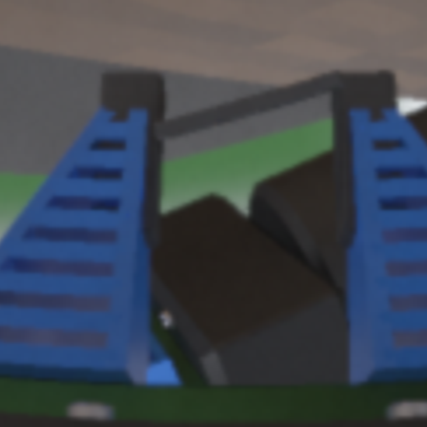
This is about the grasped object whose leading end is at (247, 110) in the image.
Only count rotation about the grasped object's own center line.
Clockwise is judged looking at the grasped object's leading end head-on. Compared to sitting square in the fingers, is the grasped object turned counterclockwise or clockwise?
clockwise
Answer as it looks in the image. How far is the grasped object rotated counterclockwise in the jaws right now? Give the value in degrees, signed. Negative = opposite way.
16
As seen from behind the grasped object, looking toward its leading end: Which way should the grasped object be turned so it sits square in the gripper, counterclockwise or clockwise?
clockwise
